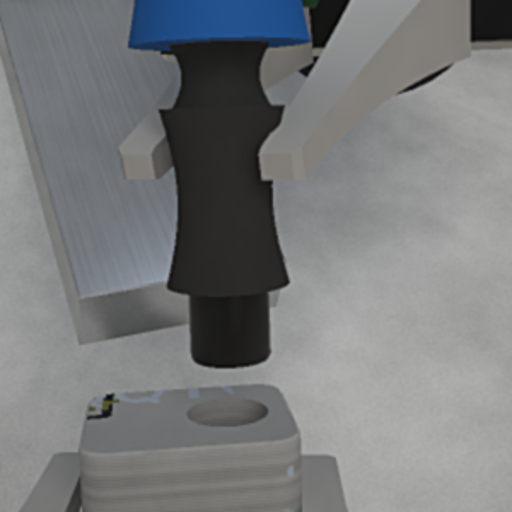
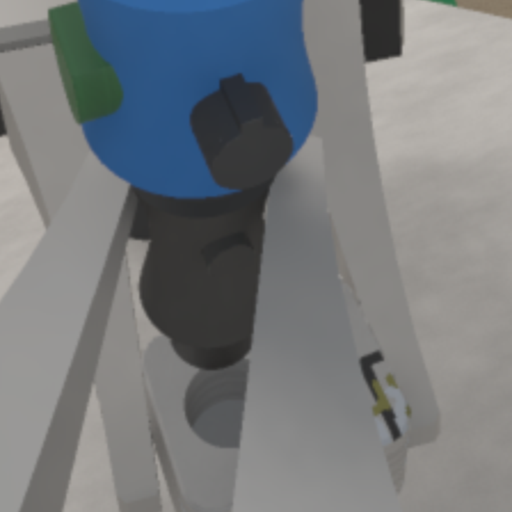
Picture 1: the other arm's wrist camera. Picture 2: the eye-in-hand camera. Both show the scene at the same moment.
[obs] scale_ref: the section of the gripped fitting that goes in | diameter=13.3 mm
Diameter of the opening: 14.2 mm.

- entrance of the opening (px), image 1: (227,411)
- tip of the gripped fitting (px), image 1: (231,357)
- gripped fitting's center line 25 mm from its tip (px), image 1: (225,207)
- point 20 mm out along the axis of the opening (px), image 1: (223,299)
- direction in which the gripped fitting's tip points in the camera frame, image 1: [0.03, 0.99, 0.12]
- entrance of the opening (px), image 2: (231,401)
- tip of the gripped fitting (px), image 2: (213,329)
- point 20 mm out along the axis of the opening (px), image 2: (226,325)
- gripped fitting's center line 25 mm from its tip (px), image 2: (207,227)
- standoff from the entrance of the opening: 11 mm
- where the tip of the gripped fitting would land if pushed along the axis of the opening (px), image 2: (216,371)
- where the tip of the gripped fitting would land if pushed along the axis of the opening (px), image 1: (233,422)
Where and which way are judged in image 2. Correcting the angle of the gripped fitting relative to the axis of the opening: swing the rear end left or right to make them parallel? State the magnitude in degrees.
0°
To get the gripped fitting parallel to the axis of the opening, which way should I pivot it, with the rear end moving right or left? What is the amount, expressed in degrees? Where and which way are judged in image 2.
0°
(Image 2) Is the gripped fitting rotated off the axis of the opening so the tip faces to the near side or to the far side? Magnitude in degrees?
1° to the far side
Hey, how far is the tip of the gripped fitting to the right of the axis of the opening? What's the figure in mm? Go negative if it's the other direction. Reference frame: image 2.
-2
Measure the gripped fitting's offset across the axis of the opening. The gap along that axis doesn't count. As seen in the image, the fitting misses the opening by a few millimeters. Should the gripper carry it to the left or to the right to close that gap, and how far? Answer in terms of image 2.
To the right, 2 mm
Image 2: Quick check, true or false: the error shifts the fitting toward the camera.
False
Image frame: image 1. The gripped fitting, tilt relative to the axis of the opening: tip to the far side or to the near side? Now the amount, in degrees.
1° to the near side
